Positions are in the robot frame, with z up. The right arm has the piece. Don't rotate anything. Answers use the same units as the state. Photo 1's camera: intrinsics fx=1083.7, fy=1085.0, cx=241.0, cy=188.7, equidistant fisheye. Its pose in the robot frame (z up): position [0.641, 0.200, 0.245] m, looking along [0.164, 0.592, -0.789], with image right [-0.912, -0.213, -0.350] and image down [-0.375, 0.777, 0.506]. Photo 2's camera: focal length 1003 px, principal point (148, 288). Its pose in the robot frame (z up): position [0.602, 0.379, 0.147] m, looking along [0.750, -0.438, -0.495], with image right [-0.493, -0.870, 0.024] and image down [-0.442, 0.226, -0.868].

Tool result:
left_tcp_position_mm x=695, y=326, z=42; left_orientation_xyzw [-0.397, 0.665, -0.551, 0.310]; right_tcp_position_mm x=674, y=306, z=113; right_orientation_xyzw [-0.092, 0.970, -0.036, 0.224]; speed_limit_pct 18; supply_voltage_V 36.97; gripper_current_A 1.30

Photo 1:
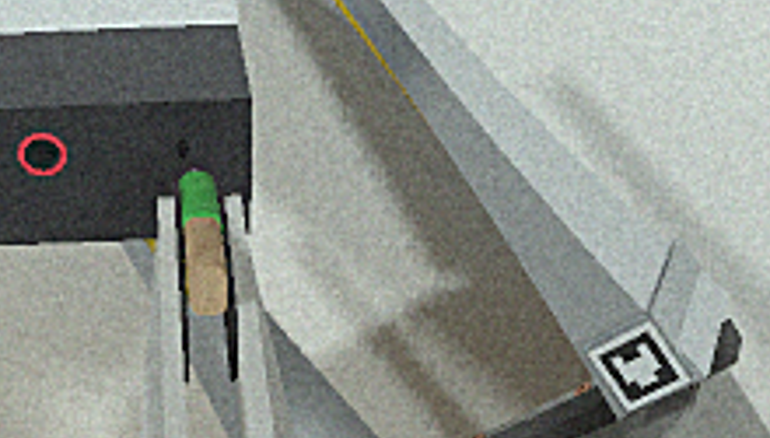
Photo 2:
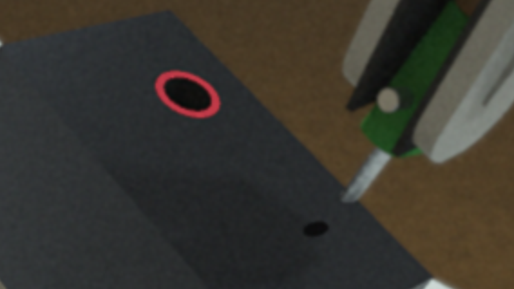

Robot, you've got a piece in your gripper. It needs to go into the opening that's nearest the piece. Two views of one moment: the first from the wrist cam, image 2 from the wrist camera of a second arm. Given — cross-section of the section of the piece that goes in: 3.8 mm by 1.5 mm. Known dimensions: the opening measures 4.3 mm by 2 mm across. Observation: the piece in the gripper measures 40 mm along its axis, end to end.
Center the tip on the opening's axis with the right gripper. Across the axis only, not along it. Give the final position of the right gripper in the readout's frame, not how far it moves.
x=676, y=305, z=114
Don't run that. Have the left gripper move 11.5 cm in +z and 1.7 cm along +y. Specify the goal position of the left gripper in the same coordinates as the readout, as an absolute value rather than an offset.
x=695, y=343, z=157
